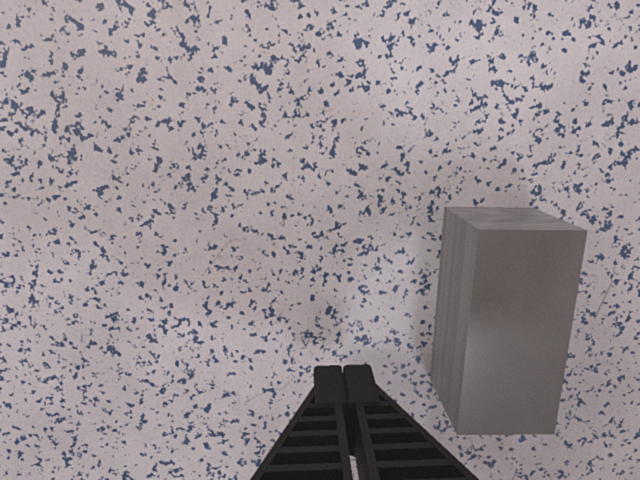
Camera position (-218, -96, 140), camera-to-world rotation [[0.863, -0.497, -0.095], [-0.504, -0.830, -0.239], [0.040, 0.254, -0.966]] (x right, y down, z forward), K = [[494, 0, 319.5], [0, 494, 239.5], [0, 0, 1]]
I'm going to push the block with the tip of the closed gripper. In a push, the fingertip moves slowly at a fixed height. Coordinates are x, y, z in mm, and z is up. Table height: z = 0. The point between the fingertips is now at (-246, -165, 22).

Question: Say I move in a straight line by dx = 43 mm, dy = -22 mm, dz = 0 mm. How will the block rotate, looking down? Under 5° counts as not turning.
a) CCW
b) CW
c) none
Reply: a

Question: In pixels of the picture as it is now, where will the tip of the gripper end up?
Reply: (518, 377)

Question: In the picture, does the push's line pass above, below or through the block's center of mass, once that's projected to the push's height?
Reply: Below it

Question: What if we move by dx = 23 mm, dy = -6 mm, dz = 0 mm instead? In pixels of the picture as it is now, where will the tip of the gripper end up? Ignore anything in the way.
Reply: (429, 367)

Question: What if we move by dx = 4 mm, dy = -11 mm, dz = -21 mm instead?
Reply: (365, 373)
